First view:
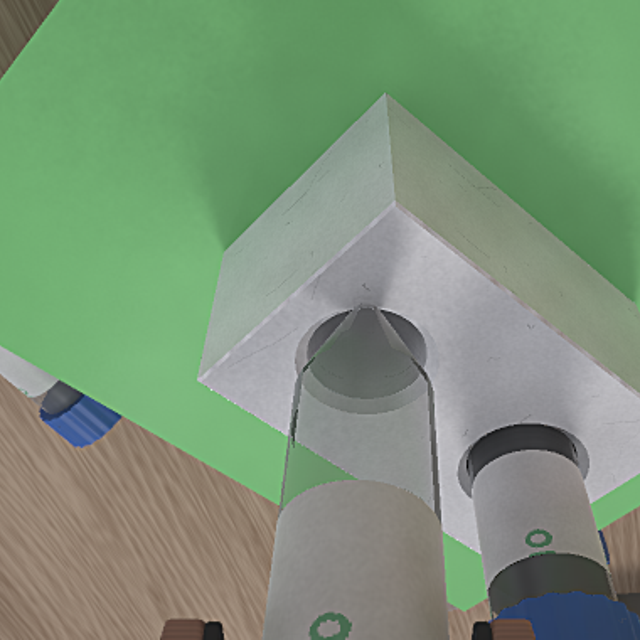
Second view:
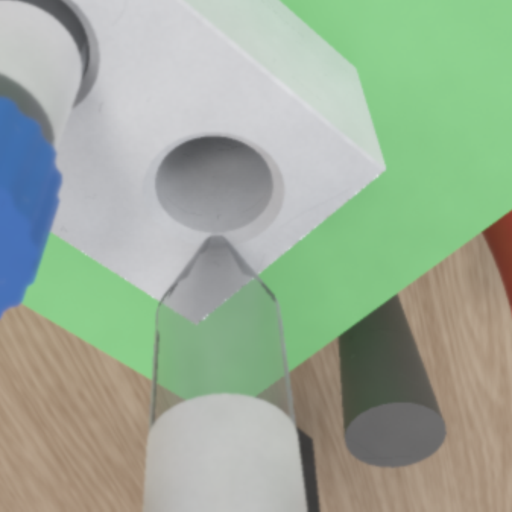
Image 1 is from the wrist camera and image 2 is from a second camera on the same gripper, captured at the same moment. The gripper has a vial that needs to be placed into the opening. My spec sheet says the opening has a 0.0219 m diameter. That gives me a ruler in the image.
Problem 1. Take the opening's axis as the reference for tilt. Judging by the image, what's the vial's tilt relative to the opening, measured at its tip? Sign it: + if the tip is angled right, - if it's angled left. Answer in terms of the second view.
-2°

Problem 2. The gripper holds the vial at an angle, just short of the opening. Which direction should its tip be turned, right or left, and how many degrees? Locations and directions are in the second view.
Right, 2 degrees

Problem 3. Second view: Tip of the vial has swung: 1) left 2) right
1

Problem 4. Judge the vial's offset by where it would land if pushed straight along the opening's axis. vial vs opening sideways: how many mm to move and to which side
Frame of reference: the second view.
1 mm, left

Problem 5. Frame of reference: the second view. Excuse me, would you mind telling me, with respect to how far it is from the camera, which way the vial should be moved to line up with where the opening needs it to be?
Nearer the camera
